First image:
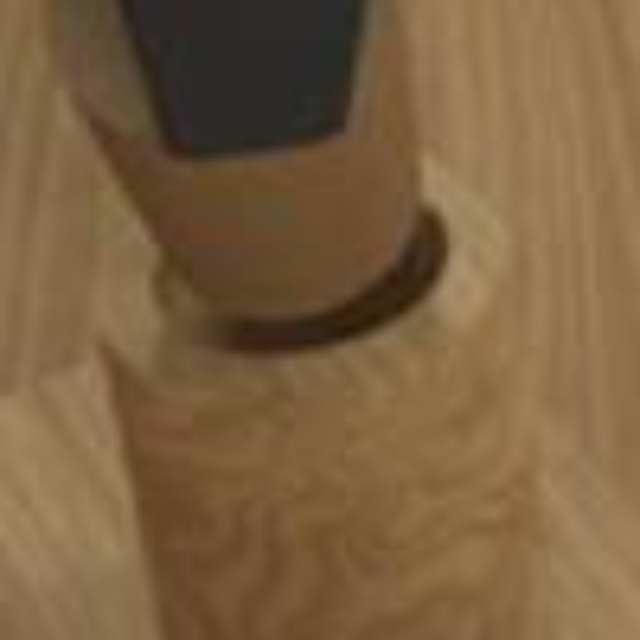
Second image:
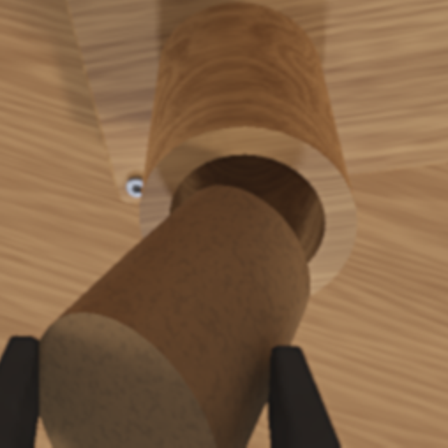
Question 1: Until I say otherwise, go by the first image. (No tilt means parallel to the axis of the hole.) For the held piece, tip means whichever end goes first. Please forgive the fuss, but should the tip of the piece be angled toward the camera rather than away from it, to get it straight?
Yes

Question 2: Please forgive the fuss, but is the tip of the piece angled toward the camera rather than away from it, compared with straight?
No

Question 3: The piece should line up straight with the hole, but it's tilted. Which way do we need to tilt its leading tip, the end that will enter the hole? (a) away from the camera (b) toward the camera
b

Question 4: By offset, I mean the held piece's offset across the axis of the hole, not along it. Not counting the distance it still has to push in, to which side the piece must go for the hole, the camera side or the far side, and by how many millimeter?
To the far side, 1 mm.

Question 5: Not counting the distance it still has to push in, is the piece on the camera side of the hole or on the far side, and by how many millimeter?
On the camera side, 1 mm.

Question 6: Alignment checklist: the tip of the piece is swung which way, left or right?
right

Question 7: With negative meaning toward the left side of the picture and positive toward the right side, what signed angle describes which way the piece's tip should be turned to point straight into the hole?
-5°
